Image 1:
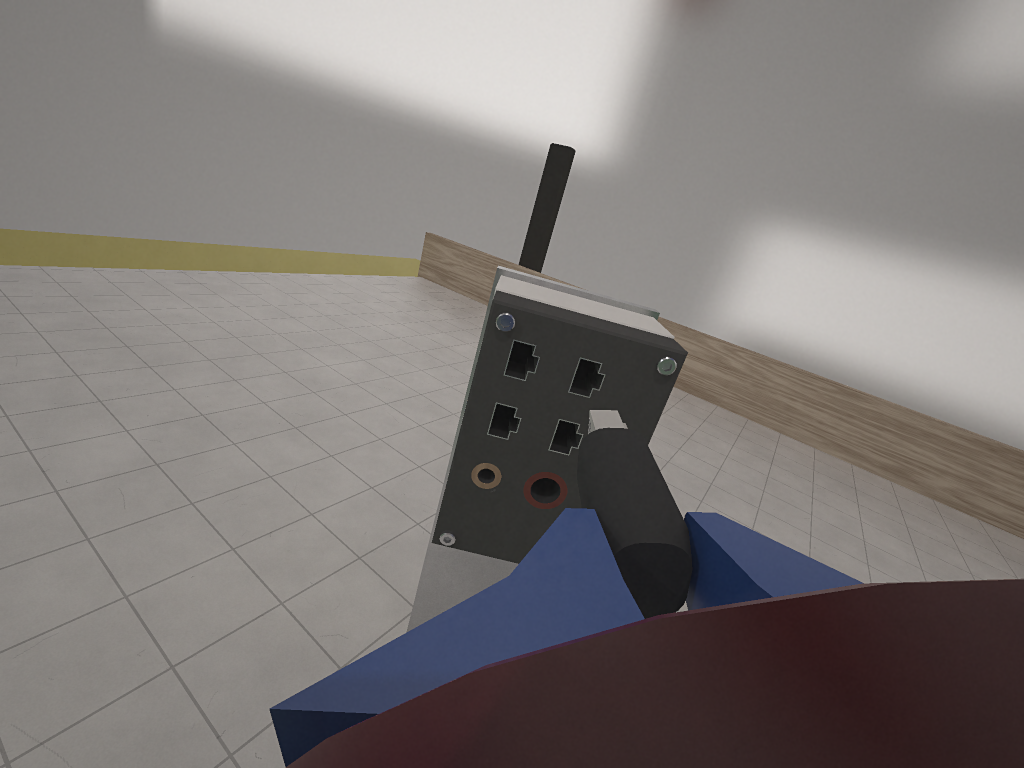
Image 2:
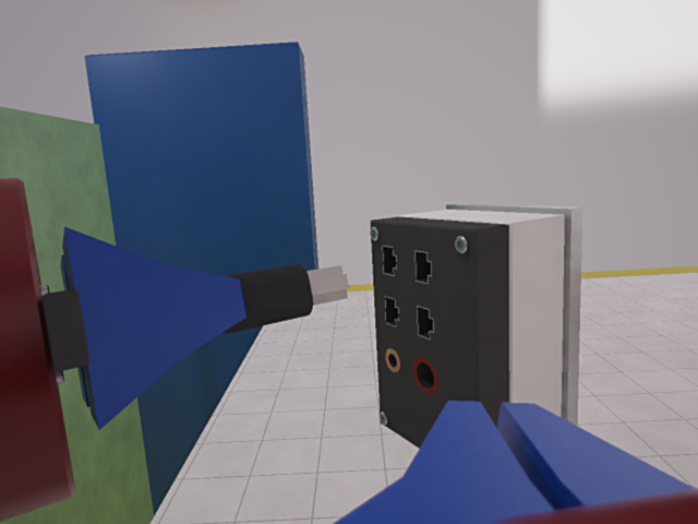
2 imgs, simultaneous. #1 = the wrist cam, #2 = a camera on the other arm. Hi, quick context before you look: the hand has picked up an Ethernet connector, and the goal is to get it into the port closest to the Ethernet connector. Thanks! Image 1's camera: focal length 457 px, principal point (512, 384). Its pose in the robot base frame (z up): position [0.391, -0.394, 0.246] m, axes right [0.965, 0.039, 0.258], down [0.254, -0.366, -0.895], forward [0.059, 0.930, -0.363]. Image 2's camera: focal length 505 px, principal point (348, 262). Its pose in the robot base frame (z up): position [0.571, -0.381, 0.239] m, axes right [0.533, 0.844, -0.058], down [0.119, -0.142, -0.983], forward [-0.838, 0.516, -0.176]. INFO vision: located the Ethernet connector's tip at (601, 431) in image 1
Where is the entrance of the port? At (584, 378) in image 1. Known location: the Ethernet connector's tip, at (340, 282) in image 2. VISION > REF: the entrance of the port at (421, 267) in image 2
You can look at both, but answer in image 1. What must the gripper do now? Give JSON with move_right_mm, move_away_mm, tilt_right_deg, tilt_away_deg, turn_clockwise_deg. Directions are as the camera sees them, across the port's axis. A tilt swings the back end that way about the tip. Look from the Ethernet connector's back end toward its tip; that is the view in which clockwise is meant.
{"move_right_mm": 0.0, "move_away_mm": 0.0, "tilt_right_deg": 0, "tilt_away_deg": 0, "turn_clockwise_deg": 15}
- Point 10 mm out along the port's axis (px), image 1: (588, 389)
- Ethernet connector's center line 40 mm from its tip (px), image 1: (636, 543)
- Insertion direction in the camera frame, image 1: [0.04, -0.37, 0.93]
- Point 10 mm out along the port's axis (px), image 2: (401, 271)
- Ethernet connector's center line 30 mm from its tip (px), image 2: (260, 297)
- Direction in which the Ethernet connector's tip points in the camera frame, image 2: [0.84, -0.14, 0.52]
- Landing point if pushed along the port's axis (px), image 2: (421, 267)
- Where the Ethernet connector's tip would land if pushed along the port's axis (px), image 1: (585, 377)
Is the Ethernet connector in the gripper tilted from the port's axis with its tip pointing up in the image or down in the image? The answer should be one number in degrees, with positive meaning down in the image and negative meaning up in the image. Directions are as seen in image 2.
0
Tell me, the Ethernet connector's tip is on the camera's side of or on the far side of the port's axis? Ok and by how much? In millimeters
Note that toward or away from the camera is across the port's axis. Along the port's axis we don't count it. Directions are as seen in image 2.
0 mm
